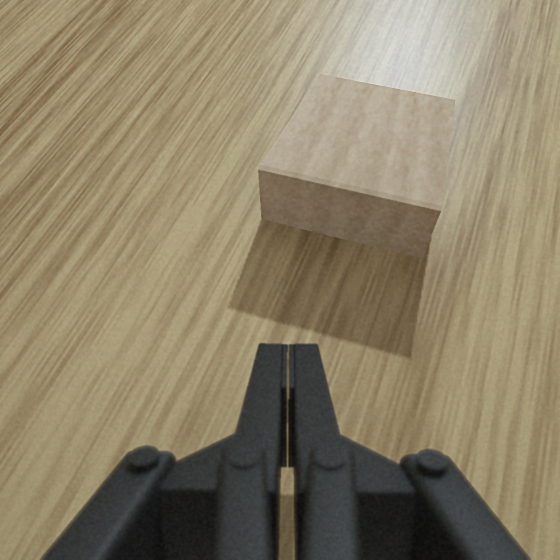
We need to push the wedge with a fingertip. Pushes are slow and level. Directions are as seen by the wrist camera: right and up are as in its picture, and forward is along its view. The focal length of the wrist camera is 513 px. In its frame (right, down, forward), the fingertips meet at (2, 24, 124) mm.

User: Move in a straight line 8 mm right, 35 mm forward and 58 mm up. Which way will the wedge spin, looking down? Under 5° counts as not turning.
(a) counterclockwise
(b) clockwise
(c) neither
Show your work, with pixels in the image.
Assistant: The push goes from (287, 380) to (311, 170).
In the image, it goes mostly up.
The center of mass is at (361, 160). Projected to the push's height, it's at (365, 137).
The push's line passes left of the center of mass.
Pushing up, left of the center of mass, turns it clockwise.
Answer: b

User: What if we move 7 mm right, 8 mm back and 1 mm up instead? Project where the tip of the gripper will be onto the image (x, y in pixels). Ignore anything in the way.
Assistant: (317, 382)

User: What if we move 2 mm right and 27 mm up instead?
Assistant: (295, 266)

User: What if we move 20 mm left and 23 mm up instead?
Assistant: (206, 284)

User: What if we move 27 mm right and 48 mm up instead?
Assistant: (401, 179)
